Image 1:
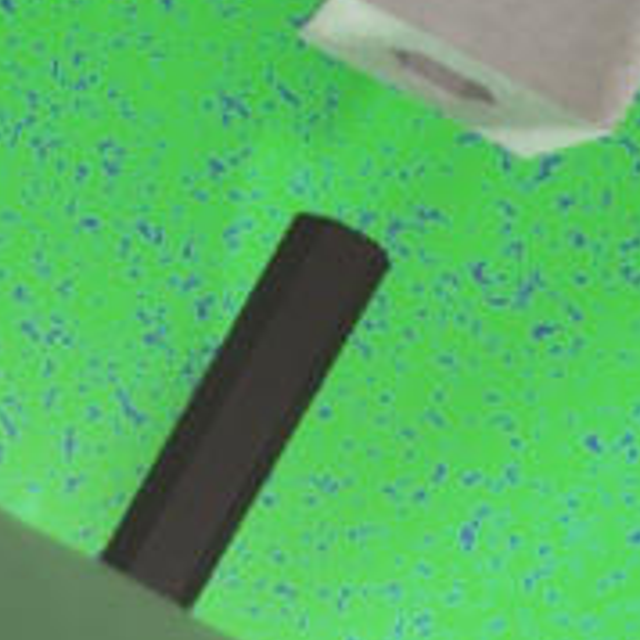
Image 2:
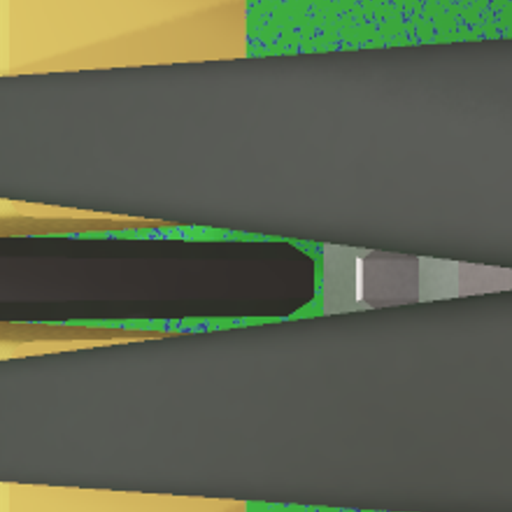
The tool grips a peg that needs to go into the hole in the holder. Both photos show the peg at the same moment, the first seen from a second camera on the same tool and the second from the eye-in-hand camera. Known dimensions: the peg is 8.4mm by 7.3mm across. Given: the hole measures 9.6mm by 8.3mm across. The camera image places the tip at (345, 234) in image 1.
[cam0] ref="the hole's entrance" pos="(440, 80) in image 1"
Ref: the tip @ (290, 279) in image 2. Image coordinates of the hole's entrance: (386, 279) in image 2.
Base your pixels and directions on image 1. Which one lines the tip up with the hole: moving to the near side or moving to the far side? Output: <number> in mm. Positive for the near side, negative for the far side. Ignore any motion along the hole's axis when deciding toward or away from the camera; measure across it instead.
1
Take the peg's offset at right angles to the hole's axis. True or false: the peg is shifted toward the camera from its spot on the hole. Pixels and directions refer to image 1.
False
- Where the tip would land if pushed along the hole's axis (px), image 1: (435, 82)
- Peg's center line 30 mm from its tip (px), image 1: (152, 571)
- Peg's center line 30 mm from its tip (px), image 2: (80, 279)
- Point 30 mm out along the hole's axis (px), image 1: (233, 429)
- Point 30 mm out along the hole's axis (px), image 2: (172, 279)
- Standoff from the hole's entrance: 13 mm
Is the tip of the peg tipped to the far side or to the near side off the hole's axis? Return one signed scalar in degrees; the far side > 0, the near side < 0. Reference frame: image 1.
6
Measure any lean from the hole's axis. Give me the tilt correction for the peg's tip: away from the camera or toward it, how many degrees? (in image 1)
Toward the camera, 6°
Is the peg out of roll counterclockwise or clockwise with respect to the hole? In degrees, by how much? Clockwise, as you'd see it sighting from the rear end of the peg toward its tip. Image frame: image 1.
0°
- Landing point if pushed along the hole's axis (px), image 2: (377, 279)
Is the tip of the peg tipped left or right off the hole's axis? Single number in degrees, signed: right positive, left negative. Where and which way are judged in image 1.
-1
